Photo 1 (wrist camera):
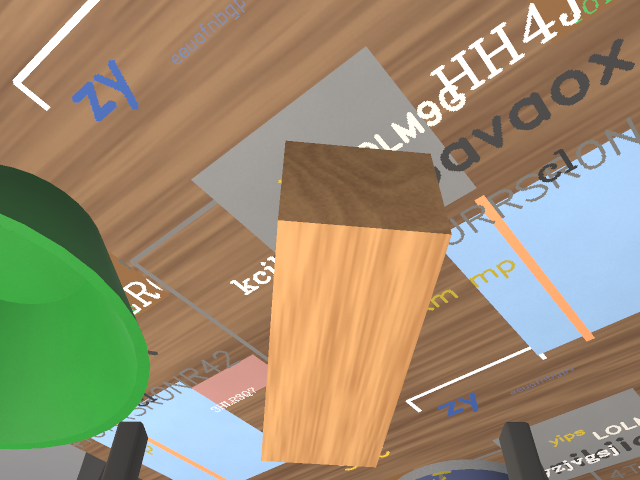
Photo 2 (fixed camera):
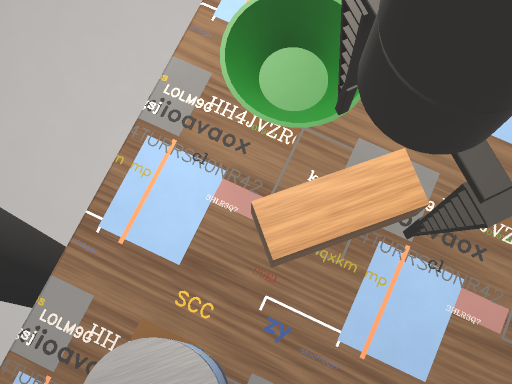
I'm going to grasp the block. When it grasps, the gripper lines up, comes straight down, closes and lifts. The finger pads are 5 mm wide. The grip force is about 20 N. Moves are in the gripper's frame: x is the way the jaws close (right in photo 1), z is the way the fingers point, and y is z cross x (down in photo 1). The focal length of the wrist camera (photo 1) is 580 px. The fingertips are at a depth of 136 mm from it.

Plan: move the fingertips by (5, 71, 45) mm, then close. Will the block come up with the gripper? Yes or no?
Yes

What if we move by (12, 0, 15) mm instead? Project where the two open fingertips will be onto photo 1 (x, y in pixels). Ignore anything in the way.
(206, 376) and (533, 376)

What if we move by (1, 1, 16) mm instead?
(163, 374) and (488, 375)

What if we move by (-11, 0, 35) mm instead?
(136, 317) and (433, 317)

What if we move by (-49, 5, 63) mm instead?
(43, 262) and (300, 262)

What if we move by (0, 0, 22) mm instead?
(165, 355) and (481, 355)

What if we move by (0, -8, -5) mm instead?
(133, 429) and (514, 430)

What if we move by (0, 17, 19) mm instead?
(173, 402) and (473, 402)
